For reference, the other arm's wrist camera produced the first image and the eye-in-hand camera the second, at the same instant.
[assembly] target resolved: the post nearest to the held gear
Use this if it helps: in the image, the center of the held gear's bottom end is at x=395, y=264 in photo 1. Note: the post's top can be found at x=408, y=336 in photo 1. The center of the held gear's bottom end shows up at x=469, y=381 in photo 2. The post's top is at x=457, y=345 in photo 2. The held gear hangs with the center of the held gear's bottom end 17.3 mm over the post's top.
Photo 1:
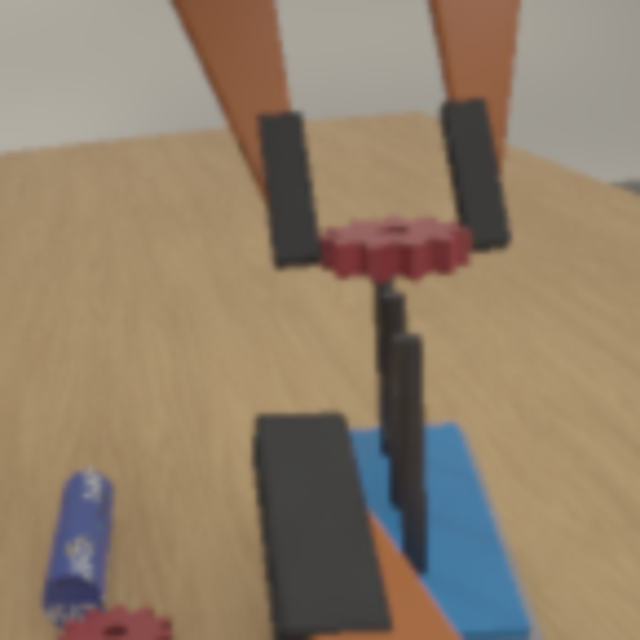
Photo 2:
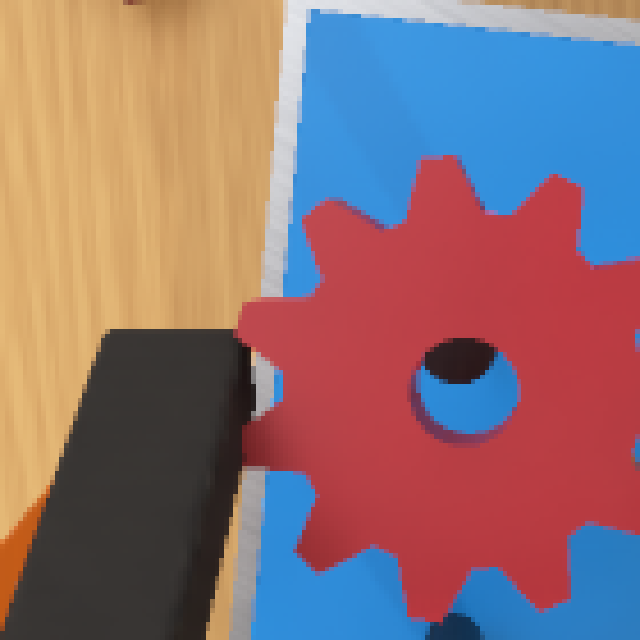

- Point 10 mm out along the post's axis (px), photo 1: x=406, y=295
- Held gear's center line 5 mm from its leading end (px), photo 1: x=394, y=244
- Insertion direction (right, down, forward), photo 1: [0.10, 0.93, 0.35]
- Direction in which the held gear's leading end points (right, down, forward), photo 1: [0.10, 0.93, 0.35]
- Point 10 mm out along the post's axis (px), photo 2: x=450, y=354
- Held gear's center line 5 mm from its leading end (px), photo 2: x=466, y=388
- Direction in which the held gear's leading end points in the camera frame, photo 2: [-0.02, -0.09, 1.00]
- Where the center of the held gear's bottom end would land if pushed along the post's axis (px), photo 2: x=480, y=363
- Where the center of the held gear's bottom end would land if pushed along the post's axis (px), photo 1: x=398, y=335
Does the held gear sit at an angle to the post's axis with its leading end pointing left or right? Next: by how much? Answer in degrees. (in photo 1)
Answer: 0°
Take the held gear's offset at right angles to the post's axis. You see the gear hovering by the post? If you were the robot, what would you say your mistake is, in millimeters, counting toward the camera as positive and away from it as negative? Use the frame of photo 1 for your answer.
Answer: -1 mm
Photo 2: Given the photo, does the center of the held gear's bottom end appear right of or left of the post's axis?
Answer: Right
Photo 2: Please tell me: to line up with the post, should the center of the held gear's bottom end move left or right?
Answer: Left
